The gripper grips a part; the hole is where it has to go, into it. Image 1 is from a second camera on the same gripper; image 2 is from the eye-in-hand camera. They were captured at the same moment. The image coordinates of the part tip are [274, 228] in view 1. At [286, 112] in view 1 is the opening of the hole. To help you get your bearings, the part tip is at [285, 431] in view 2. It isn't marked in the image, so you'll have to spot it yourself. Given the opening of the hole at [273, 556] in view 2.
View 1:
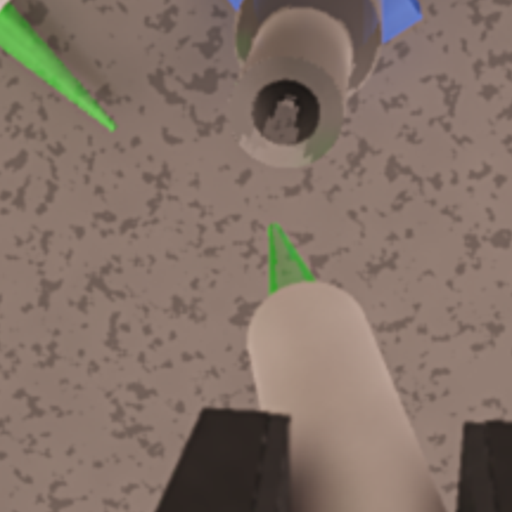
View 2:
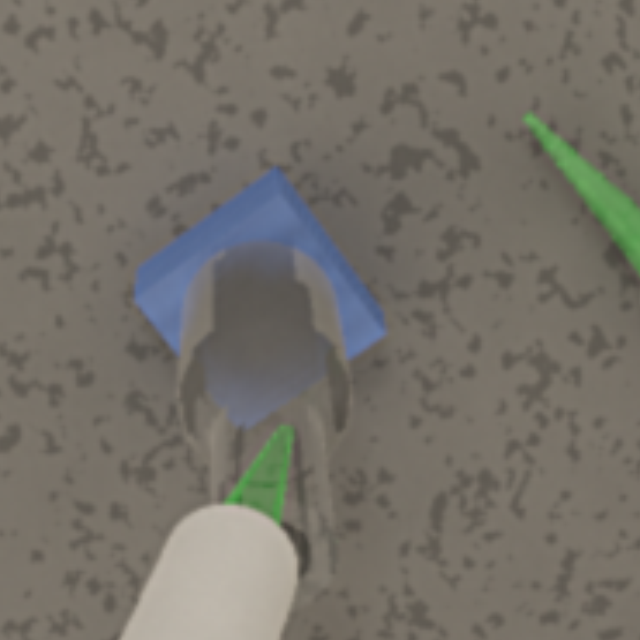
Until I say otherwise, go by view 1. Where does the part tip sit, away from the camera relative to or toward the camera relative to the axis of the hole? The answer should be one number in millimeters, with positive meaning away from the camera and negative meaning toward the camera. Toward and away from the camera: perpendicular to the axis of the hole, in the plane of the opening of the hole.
17
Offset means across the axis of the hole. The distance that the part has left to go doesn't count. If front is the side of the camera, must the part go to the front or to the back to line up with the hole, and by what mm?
To the front, 17 mm.
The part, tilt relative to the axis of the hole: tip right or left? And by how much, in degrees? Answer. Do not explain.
left, 10.1°
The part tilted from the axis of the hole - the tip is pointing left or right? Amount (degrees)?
left, 10.1°
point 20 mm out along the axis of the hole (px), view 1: [274, 153]
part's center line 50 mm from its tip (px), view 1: [322, 385]
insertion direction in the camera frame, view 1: [0.01, -0.34, 0.94]
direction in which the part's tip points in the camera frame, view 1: [-0.17, -0.35, 0.92]
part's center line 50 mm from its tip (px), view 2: [208, 622]
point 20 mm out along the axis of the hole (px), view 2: [278, 631]
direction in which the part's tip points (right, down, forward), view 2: [0.18, -0.43, 0.88]
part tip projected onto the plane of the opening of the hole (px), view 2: [285, 430]
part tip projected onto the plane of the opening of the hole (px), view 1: [274, 228]
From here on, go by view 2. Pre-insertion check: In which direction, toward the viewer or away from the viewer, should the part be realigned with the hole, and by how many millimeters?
Away from the viewer, 17 mm
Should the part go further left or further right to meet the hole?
left
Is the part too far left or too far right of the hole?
right
